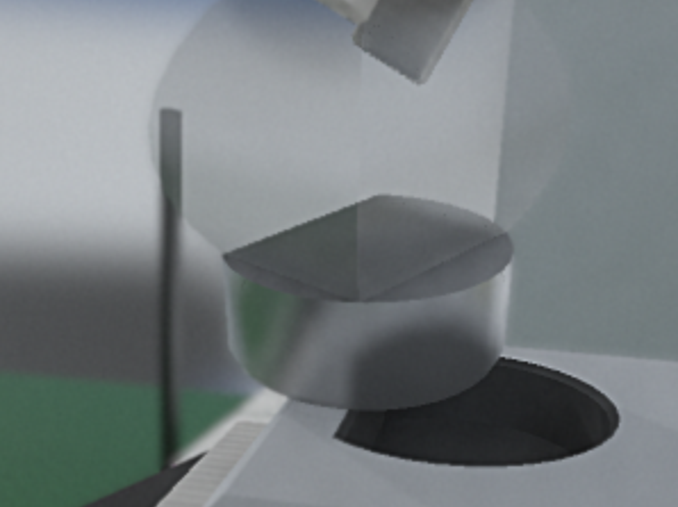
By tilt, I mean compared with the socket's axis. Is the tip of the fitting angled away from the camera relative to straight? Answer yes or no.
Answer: yes
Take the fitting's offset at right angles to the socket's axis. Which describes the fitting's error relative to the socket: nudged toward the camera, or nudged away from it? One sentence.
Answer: It's nudged away from the camera.
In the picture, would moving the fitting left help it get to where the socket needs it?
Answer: No
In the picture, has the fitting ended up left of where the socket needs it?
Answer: Yes
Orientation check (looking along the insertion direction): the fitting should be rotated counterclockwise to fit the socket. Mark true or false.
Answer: True
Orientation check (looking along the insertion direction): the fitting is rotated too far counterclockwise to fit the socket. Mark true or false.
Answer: False
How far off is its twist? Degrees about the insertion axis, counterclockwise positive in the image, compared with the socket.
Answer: -29.1
